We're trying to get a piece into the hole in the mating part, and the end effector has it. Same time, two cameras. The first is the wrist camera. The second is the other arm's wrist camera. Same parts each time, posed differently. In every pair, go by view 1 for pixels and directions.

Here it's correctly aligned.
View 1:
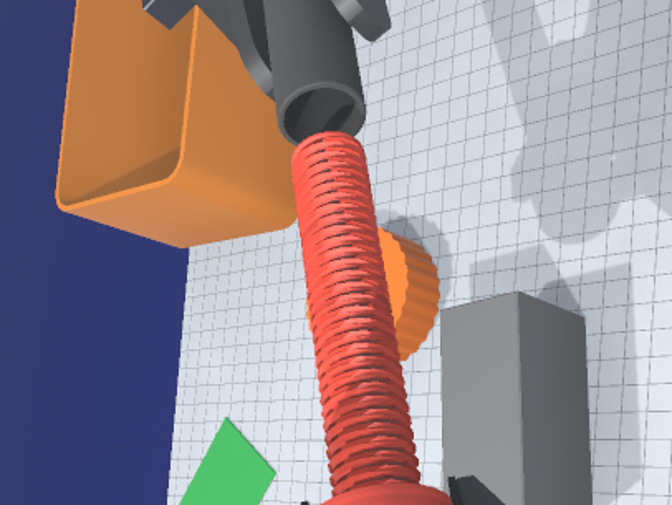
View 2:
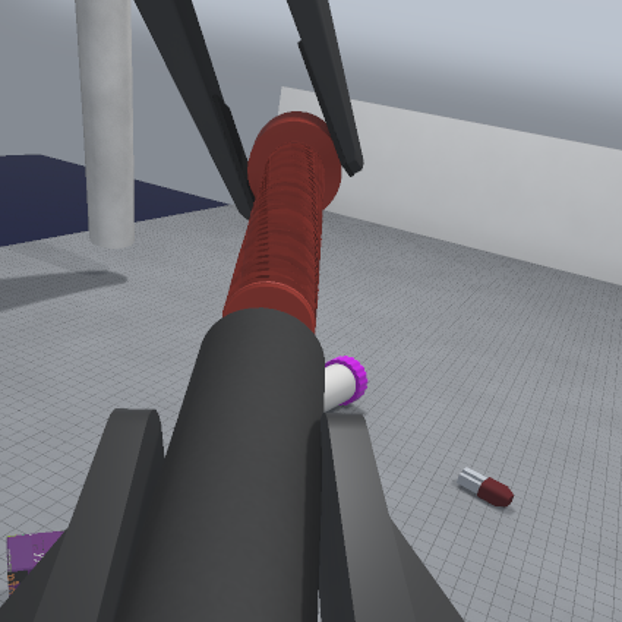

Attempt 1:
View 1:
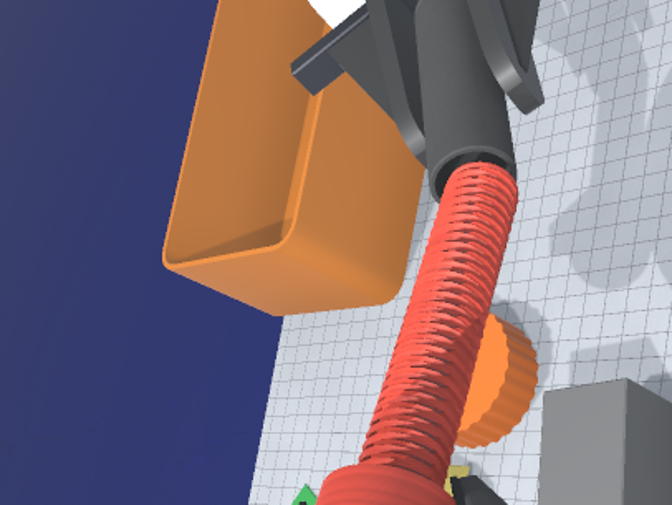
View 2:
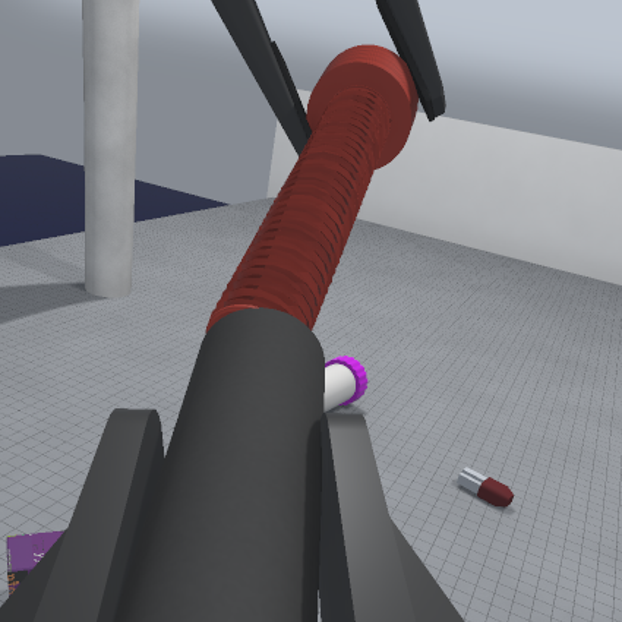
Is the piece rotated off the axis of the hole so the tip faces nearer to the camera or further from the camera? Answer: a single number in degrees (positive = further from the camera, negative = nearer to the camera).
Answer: 5

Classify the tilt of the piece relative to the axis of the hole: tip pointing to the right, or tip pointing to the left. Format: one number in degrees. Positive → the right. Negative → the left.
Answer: 15
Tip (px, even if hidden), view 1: [482, 189]
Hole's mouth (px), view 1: [473, 181]

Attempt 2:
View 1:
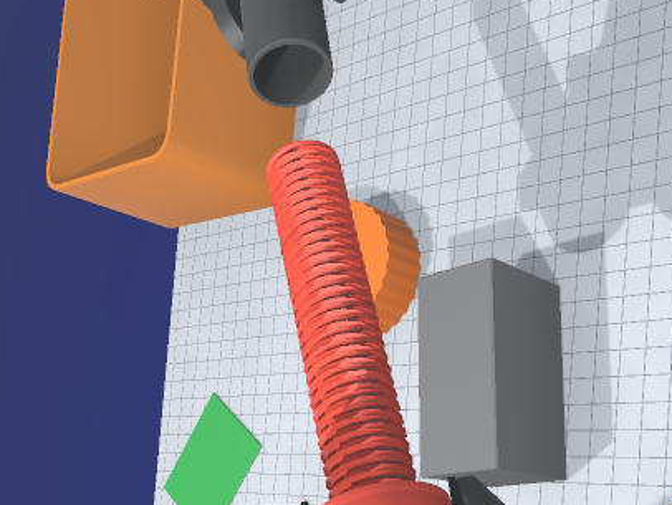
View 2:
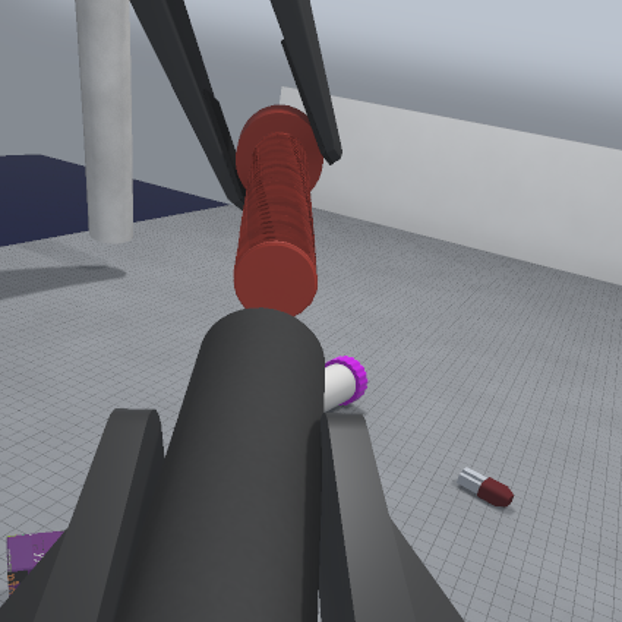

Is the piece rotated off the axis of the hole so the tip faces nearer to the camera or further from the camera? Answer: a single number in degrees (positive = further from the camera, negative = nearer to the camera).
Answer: 1

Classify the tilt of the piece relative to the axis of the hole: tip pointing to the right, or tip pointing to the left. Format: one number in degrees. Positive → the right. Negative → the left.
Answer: -4
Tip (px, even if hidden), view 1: [302, 166]
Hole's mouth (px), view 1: [290, 75]

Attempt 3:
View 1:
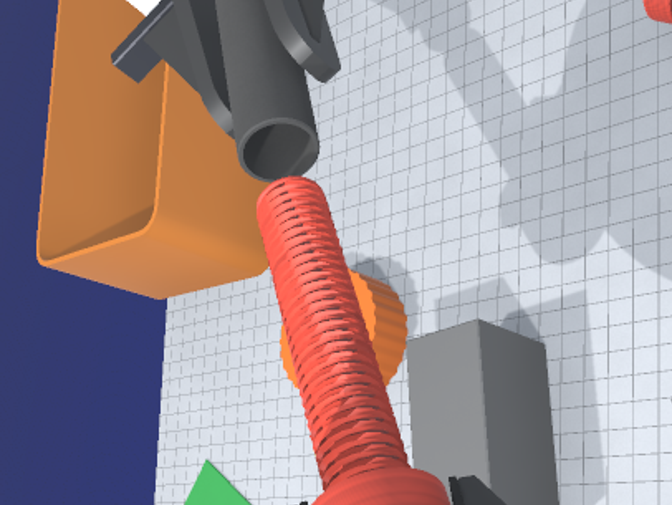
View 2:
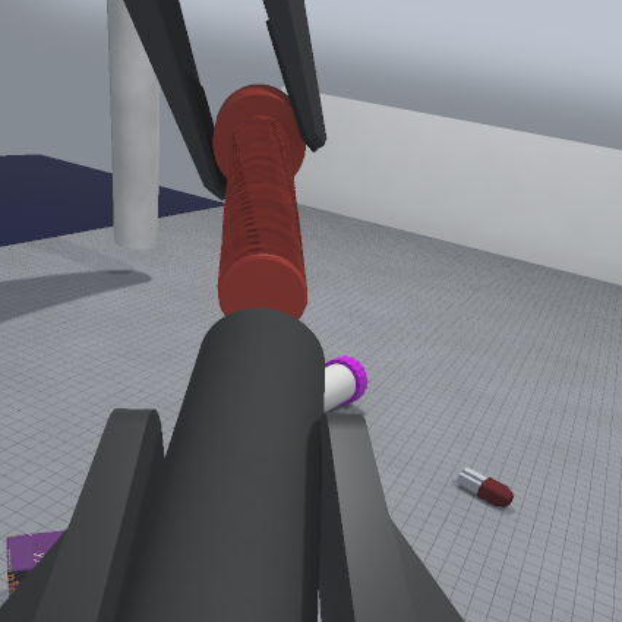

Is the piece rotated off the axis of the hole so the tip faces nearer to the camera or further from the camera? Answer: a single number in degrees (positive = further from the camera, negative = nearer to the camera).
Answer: 5

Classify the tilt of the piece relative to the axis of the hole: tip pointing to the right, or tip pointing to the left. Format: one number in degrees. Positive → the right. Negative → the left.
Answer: -4
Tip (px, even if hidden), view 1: [290, 204]
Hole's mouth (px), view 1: [279, 152]

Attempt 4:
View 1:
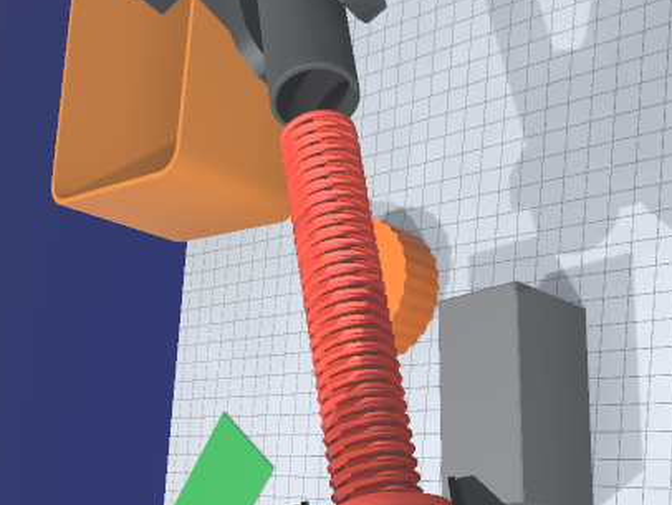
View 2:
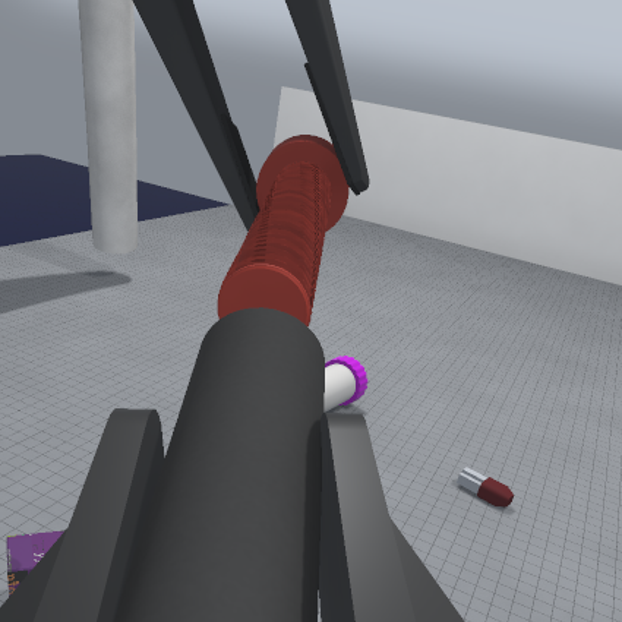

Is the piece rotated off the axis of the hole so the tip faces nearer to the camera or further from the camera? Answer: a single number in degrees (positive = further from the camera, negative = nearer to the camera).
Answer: -5

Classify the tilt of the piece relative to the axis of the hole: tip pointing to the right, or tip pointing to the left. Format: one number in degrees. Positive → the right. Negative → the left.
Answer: -1
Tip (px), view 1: [318, 135]
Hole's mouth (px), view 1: [315, 100]

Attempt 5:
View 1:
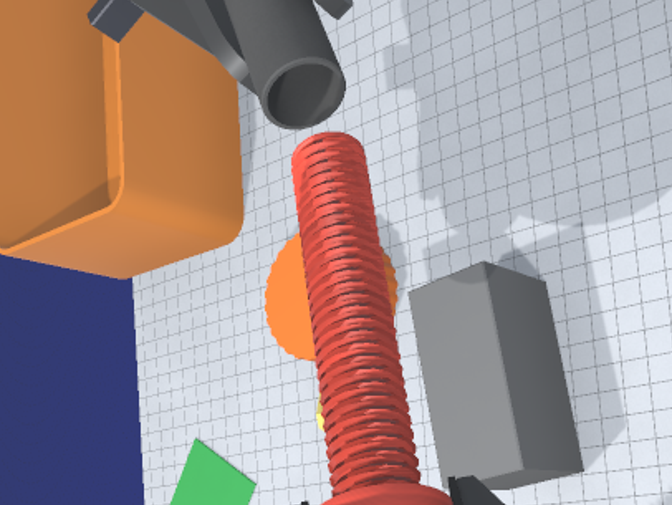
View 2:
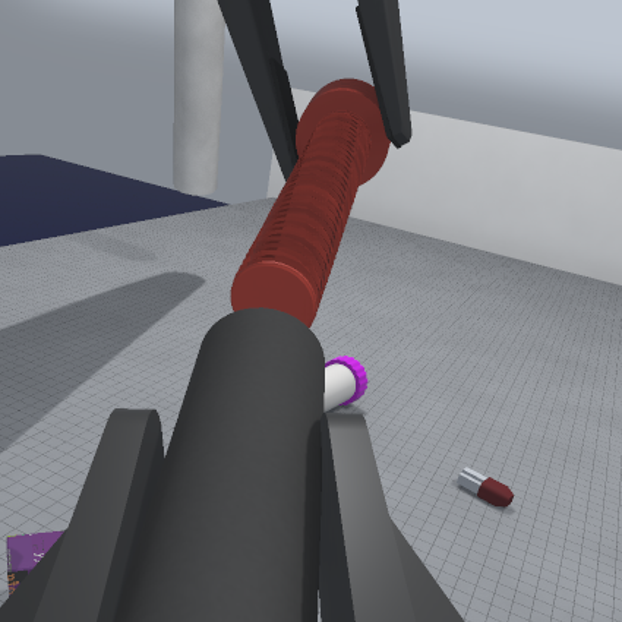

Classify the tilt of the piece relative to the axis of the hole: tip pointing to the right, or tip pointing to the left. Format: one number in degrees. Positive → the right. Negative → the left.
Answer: 9
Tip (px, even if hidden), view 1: [327, 157]
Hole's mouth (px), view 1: [304, 96]
